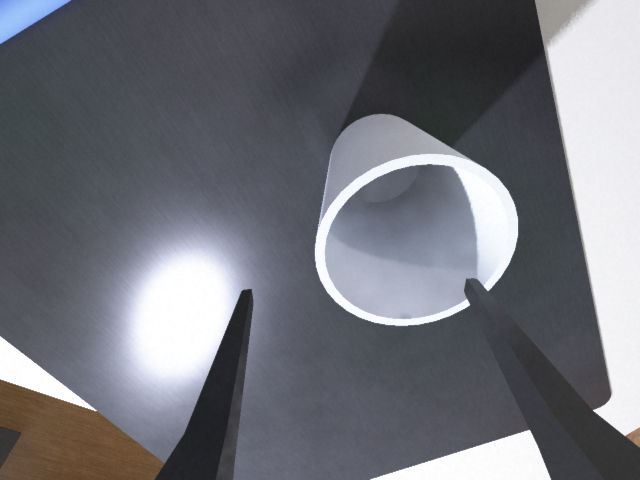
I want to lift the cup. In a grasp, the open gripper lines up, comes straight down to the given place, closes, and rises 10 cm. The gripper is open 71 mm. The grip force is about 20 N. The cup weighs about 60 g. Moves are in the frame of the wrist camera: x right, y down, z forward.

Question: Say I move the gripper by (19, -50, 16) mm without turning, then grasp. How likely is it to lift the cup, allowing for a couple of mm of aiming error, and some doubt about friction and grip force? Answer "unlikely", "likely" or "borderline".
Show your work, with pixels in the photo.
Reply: Open fingertips: (312, 153) and (502, 145)
Their height above the table: 67 mm
Way in: clear.
The fingers overlap it by 21 mm from their tips.
They meet a corner or a slope.
That's too steep for friction to hold.
Answer: unlikely
